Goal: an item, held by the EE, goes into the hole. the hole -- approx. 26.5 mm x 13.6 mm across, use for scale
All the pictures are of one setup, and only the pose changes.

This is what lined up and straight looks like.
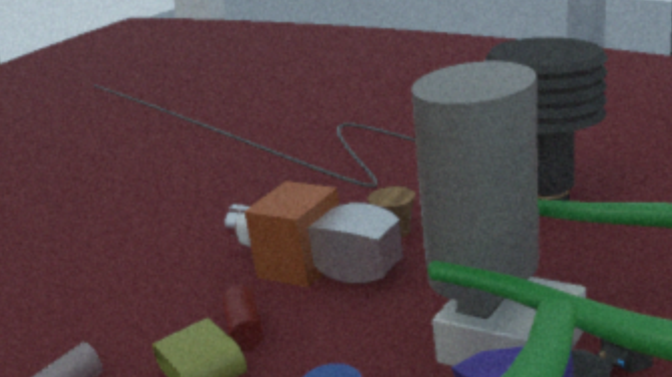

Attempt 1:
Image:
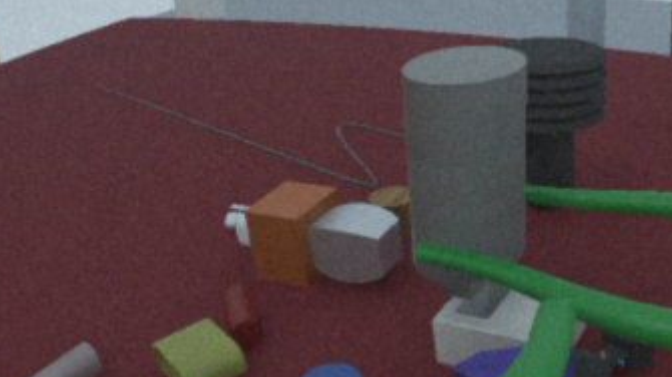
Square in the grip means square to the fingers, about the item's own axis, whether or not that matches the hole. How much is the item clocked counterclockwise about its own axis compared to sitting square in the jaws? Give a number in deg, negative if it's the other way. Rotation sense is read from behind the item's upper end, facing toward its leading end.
0

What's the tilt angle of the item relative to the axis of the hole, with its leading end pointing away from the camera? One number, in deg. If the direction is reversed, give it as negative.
0
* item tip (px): (471, 281)

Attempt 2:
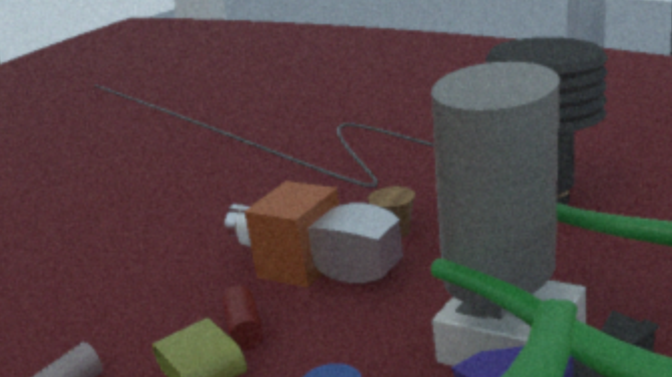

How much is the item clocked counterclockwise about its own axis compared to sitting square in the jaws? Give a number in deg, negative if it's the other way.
11

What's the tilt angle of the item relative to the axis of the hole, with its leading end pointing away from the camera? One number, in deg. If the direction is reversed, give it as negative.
2
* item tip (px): (501, 298)

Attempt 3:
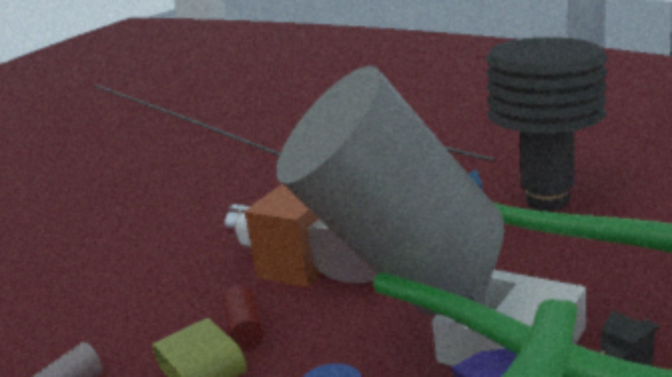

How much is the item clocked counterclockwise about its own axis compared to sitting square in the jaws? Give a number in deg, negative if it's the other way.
-5

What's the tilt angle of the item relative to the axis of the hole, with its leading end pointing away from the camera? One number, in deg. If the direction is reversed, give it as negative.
14
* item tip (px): (478, 279)

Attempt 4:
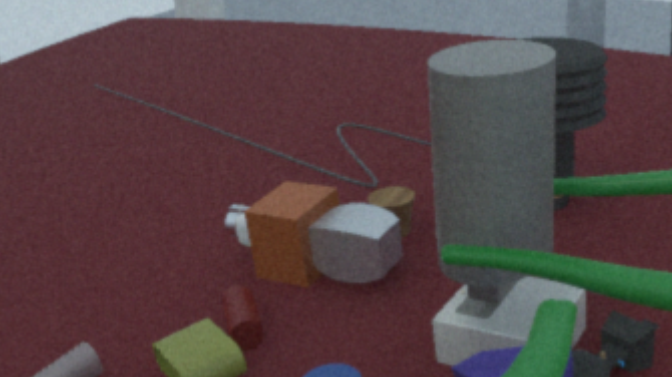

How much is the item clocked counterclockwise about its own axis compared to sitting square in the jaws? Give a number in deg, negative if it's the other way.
0

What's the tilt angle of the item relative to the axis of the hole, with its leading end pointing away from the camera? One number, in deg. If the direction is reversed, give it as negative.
-1
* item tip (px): (497, 284)
